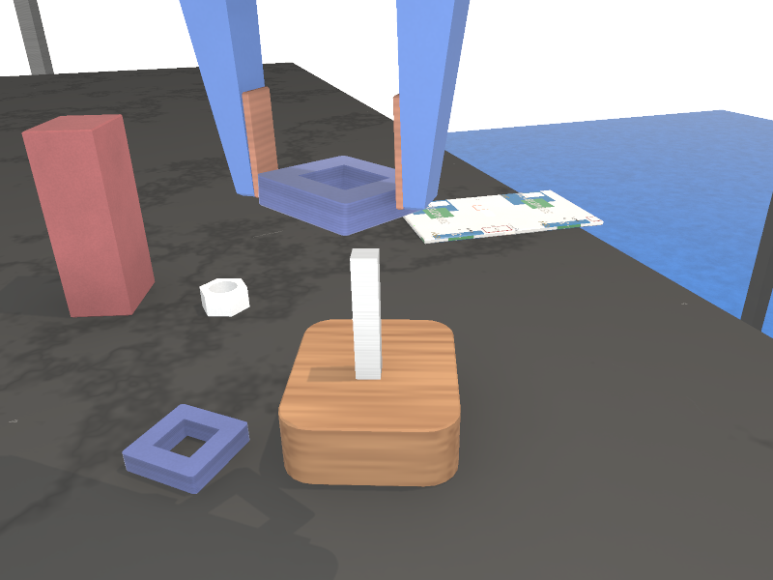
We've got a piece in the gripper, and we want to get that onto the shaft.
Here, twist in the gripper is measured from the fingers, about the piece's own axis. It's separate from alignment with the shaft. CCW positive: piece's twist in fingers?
-20°

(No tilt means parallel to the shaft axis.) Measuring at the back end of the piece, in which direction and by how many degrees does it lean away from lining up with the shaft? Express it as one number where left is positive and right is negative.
-4°

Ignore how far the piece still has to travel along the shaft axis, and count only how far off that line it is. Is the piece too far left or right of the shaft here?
left

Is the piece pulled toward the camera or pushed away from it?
pulled
